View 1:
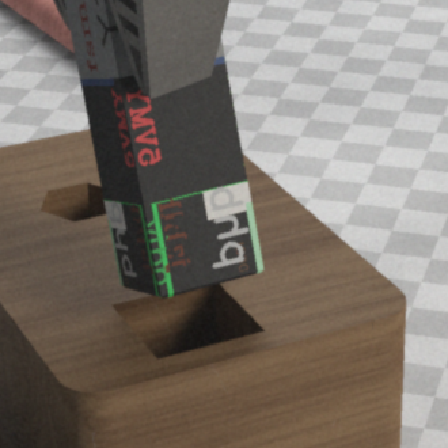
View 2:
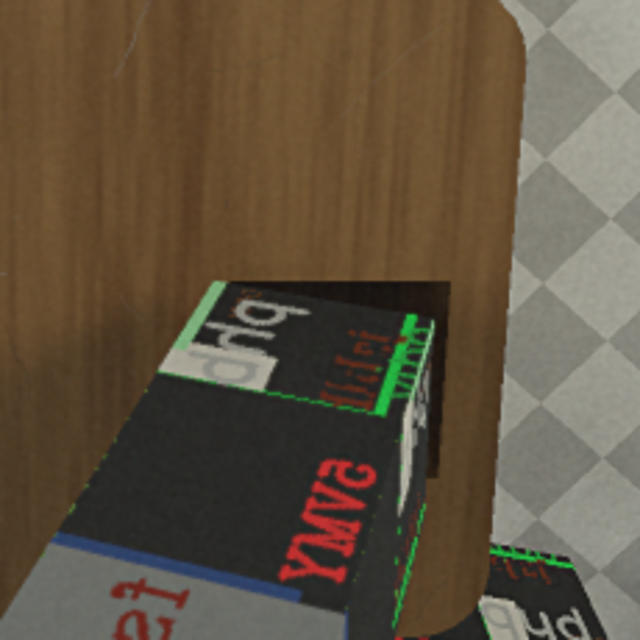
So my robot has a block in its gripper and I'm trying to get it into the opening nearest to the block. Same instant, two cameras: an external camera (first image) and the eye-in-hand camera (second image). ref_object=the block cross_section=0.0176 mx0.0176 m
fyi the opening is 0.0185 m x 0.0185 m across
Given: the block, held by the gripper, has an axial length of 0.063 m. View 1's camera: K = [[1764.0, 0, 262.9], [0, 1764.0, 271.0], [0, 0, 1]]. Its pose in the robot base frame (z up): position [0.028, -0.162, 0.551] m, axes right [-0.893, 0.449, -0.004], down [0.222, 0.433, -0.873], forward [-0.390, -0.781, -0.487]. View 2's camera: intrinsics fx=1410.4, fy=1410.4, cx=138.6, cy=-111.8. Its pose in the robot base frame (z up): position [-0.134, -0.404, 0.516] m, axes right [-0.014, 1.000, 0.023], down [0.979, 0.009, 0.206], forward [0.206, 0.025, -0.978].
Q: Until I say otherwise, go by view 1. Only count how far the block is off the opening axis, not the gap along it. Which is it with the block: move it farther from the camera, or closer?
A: Move it closer to the camera, 2.8 mm.
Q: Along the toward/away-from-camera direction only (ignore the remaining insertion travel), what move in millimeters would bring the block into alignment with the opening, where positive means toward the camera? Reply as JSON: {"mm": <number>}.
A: {"mm": 2.8}
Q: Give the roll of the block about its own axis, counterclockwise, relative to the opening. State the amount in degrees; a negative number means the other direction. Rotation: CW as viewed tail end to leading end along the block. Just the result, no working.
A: 0.7
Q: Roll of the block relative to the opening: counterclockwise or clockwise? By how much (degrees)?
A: counterclockwise, 0.7°
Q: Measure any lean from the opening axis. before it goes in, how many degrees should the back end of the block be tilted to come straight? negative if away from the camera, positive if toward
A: +19.1°
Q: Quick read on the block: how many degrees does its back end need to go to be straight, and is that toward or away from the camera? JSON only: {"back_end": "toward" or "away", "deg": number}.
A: {"back_end": "toward", "deg": 19.1}
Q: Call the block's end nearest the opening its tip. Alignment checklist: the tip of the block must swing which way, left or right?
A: left
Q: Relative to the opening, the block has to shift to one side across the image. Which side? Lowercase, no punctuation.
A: left
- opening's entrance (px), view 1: x=187, y=317
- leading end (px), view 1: x=191, y=280
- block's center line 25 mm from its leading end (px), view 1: x=162, y=126
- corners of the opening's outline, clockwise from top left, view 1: x=111, y=305, x=215, y=279, x=265, y=330, x=157, y=359
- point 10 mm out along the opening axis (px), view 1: x=185, y=262
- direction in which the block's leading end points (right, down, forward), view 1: [0.18, 0.97, 0.18]
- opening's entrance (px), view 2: x=335, y=381
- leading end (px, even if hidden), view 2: x=319, y=395
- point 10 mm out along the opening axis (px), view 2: x=356, y=452
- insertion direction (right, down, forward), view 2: [-0.02, -0.21, 0.98]
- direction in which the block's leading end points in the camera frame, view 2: [0.34, -0.20, 0.92]
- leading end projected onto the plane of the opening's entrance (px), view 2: x=310, y=361
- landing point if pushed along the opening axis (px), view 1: x=192, y=308
